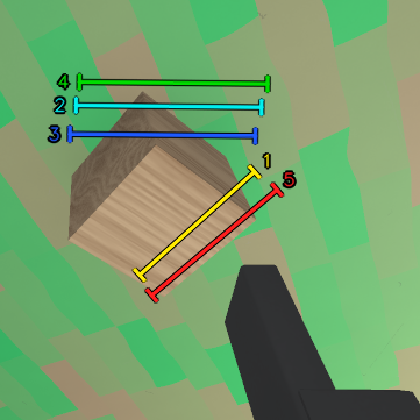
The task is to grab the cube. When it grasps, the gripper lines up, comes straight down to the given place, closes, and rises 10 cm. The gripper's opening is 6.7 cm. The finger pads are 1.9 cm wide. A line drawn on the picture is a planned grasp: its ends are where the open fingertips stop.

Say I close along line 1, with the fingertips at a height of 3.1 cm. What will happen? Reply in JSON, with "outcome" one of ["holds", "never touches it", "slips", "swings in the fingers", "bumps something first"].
{"outcome": "holds"}
